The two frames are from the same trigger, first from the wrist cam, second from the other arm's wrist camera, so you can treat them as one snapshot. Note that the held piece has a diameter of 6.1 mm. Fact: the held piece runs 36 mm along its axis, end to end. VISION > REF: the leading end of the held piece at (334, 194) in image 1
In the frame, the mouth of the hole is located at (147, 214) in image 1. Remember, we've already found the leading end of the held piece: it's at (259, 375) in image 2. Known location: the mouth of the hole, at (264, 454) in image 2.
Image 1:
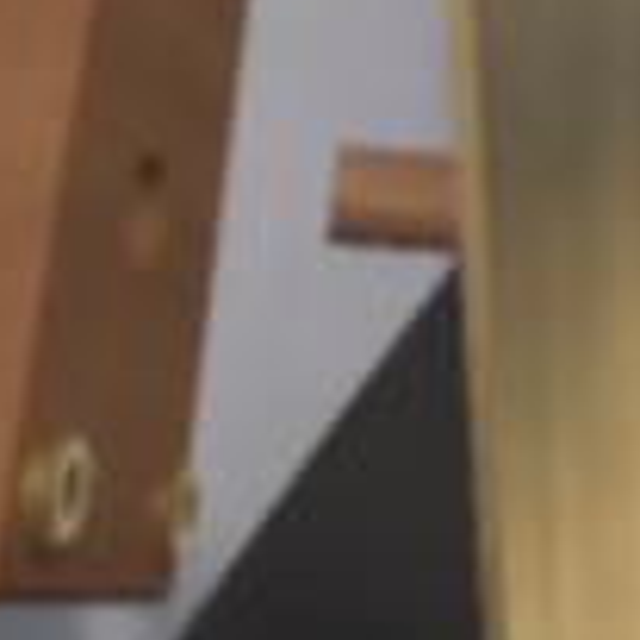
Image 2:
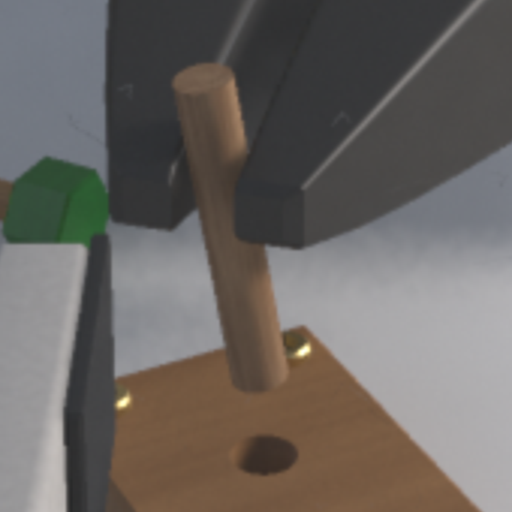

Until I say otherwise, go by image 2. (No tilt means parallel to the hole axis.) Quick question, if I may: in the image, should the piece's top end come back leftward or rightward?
It should come back 9° rightward.
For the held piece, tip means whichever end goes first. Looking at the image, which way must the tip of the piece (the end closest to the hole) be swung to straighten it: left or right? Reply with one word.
left
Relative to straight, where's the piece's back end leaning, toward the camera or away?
It's leaning toward the camera.
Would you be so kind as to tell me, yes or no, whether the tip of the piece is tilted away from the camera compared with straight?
Yes
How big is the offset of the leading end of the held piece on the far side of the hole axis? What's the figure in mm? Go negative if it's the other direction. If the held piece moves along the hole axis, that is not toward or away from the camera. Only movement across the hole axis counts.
-2
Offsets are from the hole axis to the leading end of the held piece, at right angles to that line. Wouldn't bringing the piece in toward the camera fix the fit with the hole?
No
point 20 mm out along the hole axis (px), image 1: (465, 216)
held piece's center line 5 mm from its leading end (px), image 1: (413, 200)
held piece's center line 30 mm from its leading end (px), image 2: (213, 132)
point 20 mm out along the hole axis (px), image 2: (263, 295)
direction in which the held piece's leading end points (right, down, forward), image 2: [0.15, 0.90, 0.41]
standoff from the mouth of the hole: 11 mm
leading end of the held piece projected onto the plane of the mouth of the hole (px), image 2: (260, 465)
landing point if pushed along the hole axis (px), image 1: (157, 193)
